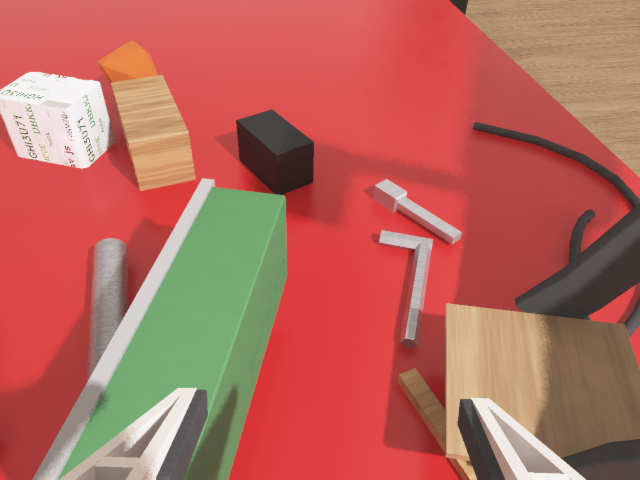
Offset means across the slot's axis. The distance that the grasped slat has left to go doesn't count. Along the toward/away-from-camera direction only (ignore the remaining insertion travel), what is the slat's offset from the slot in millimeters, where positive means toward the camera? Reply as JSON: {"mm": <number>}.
{"mm": -4}
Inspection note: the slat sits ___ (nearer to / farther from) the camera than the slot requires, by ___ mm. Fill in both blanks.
Farther from, 4 mm
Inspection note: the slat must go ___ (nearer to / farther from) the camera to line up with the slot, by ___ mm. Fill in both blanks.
Nearer to, 4 mm
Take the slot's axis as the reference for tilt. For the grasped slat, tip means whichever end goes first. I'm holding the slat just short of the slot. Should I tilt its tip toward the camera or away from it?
Toward the camera.
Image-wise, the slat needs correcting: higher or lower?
Higher
